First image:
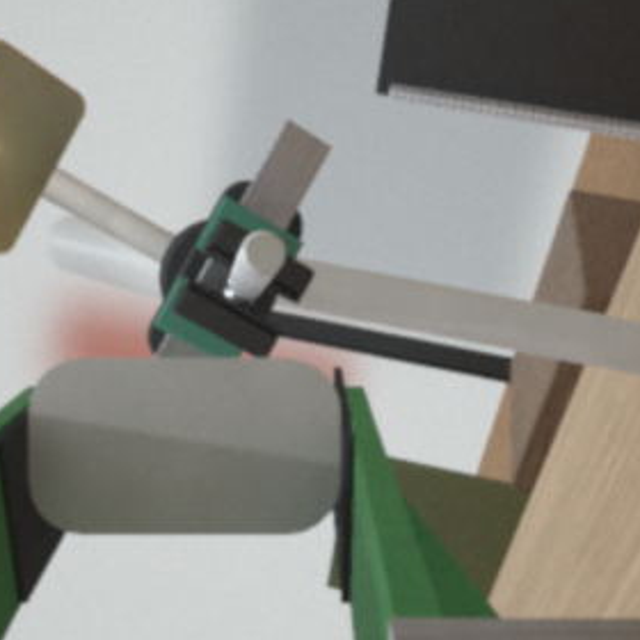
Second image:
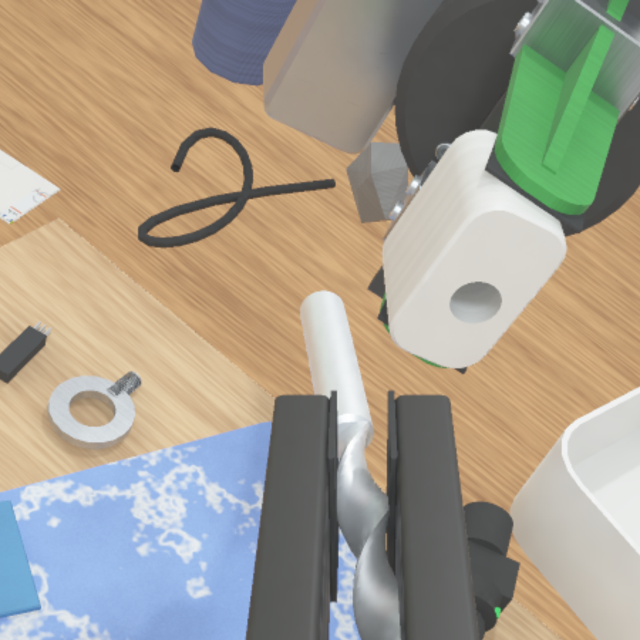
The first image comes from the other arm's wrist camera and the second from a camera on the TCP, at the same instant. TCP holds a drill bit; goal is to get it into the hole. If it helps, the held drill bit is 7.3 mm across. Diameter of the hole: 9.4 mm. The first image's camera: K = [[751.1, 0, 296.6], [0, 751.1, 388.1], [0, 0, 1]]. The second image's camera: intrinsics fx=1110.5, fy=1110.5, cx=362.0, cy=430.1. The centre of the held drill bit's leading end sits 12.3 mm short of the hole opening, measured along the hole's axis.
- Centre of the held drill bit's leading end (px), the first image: (263,252)
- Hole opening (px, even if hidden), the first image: (222,434)
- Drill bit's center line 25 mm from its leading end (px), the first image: (250,274)
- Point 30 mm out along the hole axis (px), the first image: (238,419)
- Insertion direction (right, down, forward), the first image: [0.00, 0.03, -1.00]
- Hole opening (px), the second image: (475,302)
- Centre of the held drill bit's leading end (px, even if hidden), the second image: (321,308)
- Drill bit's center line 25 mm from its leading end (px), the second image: (340,396)
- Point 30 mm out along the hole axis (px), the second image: (497,418)
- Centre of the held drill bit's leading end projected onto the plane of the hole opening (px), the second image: (320,264)
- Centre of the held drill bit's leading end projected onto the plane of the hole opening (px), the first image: (259,239)
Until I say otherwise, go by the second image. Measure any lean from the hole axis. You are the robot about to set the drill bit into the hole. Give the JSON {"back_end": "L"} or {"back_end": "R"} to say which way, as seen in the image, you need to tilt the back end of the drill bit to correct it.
{"back_end": "L"}
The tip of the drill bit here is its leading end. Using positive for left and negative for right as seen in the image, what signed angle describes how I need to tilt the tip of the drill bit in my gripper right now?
-6°
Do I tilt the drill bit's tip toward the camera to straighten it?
Yes.
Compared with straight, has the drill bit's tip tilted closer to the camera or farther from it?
Farther from the camera.
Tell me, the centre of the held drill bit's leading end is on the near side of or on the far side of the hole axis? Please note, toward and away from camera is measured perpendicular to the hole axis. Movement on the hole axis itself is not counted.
Near side
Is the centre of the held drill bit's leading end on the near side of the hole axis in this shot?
Yes
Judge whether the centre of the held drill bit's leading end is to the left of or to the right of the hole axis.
Left
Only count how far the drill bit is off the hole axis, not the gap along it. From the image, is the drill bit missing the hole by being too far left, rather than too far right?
Yes
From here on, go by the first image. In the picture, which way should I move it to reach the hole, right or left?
left
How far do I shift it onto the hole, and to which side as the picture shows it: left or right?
6 mm to the left
